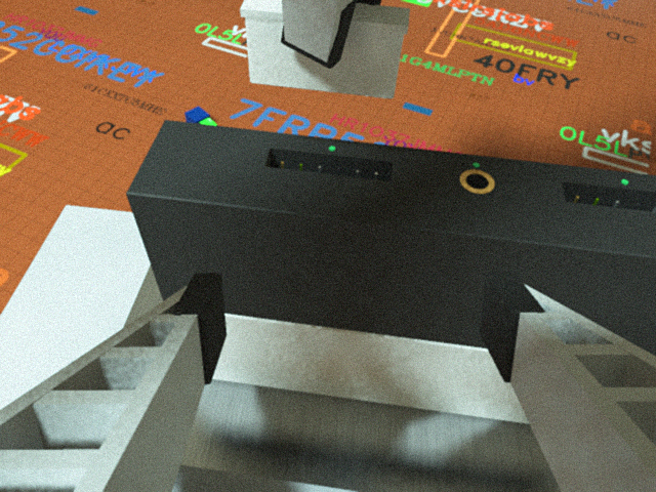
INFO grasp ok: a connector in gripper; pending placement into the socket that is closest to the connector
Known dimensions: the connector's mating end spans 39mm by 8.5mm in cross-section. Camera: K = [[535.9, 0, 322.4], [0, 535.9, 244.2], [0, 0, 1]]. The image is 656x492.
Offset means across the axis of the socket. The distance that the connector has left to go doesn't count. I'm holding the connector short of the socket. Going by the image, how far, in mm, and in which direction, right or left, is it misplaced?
2.9 mm, left
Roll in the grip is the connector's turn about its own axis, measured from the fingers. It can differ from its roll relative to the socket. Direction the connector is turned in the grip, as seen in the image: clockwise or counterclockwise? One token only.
counterclockwise
